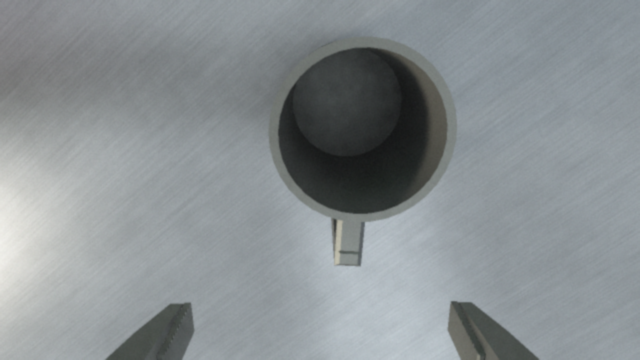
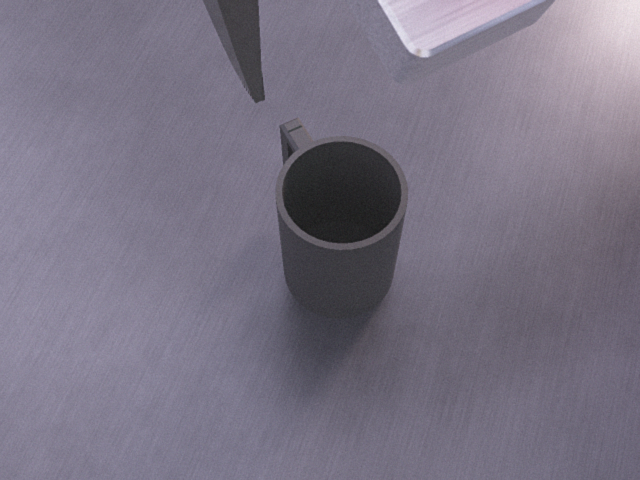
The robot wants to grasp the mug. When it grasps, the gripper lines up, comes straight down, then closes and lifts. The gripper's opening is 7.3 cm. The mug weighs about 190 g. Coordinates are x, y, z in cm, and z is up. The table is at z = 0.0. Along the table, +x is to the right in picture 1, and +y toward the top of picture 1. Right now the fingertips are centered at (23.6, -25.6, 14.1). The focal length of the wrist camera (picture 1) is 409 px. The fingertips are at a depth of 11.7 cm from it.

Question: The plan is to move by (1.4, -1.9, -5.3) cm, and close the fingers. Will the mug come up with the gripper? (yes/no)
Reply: no

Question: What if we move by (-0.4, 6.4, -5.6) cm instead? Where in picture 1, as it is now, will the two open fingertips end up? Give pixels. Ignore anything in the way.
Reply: (210, 73) and (408, 72)

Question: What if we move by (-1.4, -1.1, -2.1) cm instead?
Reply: (173, 305) and (385, 303)

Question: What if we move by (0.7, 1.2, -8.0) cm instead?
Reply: (256, 185) and (414, 184)

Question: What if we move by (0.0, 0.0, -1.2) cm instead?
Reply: (204, 293) and (438, 292)

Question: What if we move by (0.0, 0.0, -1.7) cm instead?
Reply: (208, 283) and (432, 282)

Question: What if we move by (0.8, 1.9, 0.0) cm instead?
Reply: (216, 257) and (484, 255)

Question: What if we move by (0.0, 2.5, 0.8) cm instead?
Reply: (174, 252) and (467, 251)
